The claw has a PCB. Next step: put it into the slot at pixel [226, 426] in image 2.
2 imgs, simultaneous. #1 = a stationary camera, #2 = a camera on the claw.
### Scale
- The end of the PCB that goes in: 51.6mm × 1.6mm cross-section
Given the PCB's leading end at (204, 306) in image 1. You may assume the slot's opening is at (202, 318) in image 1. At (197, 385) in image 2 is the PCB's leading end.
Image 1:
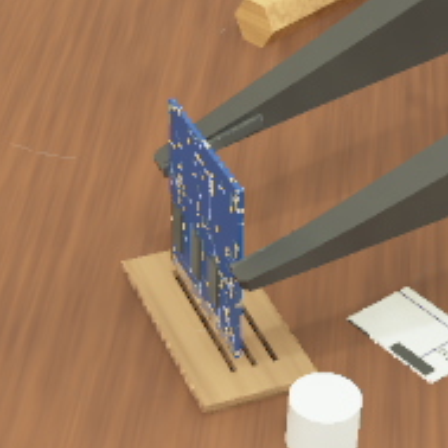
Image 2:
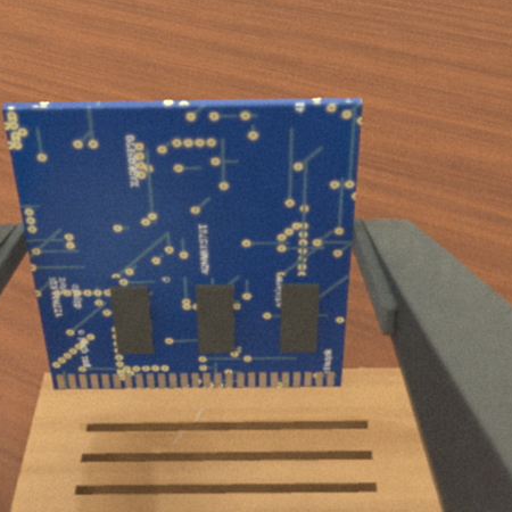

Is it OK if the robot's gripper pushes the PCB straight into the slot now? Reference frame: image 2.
No. Shift the PCB 4.8 mm right and 2.0 mm toward the camera. Then slide it straight in.
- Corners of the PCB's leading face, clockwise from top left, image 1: (171, 261), (176, 259), (239, 356), (234, 357)
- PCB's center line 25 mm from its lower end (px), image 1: (204, 240)
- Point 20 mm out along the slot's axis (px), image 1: (203, 268)
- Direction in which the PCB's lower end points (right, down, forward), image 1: [0.00, 0.77, 0.64]
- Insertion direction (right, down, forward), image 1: [0.00, 0.76, 0.65]
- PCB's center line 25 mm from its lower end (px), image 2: (191, 280)
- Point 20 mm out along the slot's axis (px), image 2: (222, 348)
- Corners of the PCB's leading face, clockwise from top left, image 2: (58, 383), (336, 380), (337, 387), (57, 390)
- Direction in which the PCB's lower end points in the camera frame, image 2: [0.02, 0.83, 0.56]
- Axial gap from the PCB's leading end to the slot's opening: 9.1 mm
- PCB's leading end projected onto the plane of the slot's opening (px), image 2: (200, 419)
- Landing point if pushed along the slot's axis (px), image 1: (203, 329)

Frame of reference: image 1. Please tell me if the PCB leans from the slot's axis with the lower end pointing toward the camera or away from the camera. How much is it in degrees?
Toward, 1°
